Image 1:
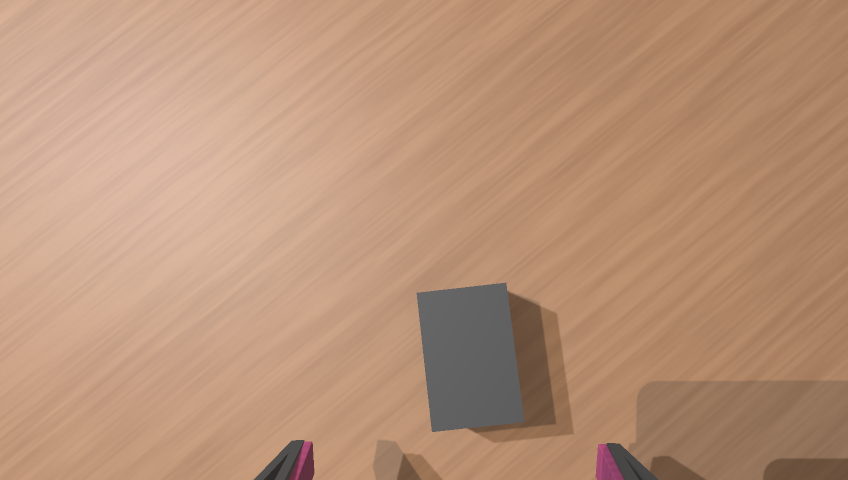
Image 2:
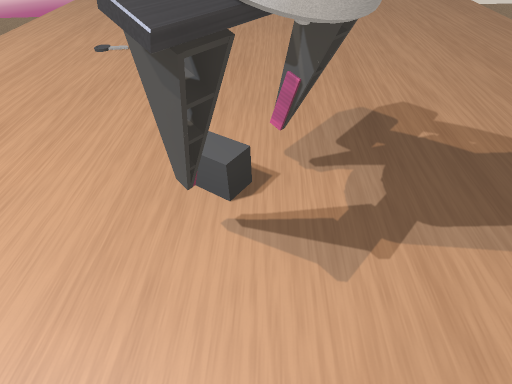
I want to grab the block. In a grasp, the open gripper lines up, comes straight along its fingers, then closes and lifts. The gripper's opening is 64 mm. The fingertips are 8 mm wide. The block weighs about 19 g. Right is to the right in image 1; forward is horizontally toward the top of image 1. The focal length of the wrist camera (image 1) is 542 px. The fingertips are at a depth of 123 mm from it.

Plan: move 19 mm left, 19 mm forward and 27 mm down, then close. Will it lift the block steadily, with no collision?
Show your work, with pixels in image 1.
Open fingertips: (271, 358) and (497, 359)
Their height above the table: 8 mm
Way in: a finger hits the block at (514, 413).
Answer: No.

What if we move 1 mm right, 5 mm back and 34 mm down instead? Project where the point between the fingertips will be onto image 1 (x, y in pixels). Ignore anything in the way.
(455, 441)

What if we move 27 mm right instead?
(574, 461)

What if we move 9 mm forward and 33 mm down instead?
(450, 391)
